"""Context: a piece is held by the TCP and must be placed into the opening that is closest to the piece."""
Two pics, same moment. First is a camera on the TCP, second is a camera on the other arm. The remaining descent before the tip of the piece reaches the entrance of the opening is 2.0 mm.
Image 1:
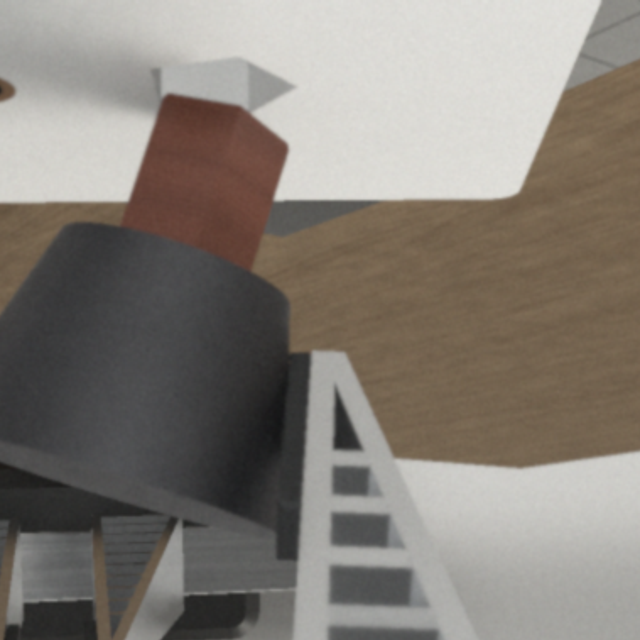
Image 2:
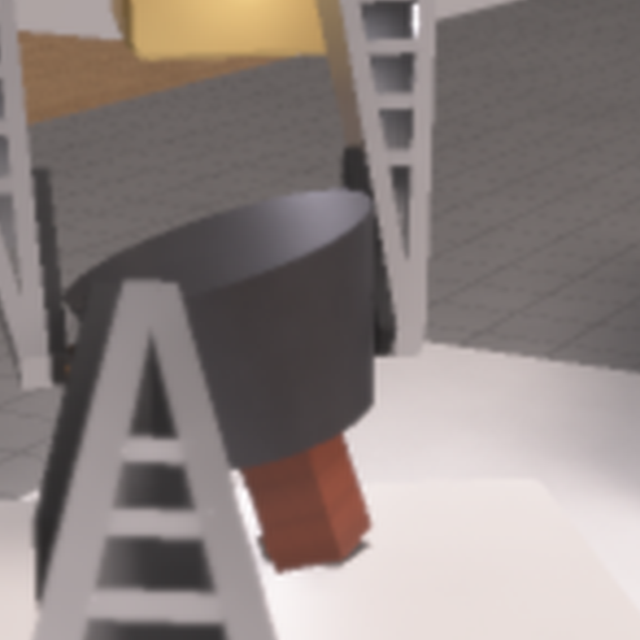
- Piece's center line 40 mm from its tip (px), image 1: (110, 471)
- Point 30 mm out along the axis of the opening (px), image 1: (221, 366)
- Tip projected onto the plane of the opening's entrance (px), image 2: (317, 562)
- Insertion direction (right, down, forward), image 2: [-0.02, 0.95, 0.32]

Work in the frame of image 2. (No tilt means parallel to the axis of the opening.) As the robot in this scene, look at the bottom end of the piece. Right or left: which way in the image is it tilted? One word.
right

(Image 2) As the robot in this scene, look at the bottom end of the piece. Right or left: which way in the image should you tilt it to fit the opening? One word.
left
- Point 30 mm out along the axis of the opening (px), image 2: (312, 326)
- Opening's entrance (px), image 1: (219, 87)

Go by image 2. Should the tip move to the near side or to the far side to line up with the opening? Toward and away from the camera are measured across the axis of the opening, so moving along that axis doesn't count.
Far side

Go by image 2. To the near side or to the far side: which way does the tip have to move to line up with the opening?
Far side
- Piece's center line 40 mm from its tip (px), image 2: (221, 260)
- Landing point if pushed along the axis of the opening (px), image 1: (223, 106)
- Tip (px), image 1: (223, 123)

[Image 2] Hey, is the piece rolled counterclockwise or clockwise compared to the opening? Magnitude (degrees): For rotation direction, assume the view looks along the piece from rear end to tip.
Clockwise, 0.6 deg
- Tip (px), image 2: (317, 547)

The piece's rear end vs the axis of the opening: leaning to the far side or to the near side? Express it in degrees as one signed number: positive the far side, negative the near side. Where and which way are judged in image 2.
-2.0

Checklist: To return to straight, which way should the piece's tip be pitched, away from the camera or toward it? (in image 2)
The tip should be pitched 2.0° toward the camera.
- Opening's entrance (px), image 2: (310, 547)
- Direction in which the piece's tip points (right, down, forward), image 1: [0.28, -0.95, 0.14]

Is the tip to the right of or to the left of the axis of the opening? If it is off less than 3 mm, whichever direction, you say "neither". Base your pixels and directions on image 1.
neither
